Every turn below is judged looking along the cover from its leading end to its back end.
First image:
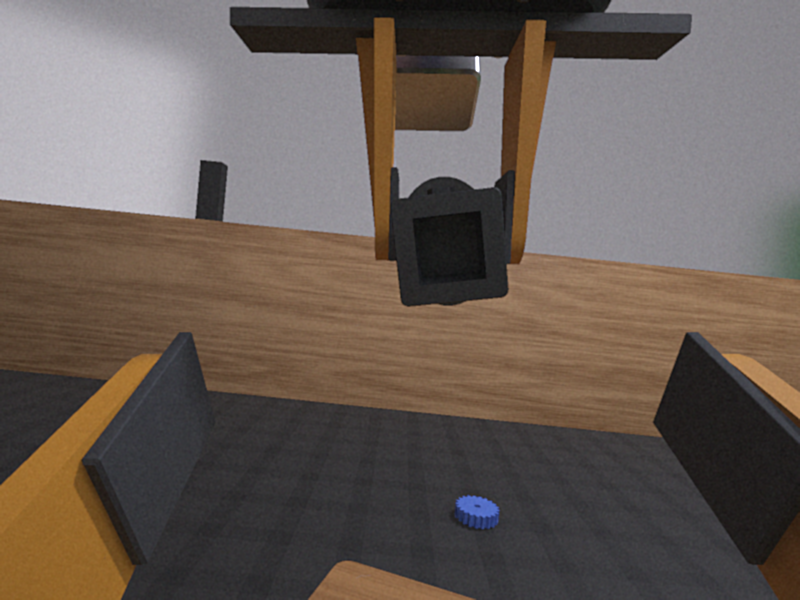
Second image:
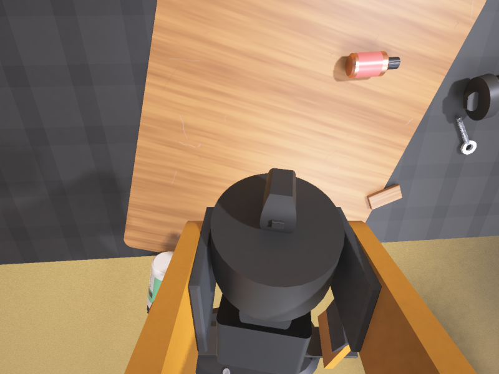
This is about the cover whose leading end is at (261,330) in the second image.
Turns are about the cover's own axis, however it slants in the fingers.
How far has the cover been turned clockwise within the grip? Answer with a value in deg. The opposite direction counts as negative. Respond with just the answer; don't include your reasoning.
-8.0
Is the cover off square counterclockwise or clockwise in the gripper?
Counterclockwise
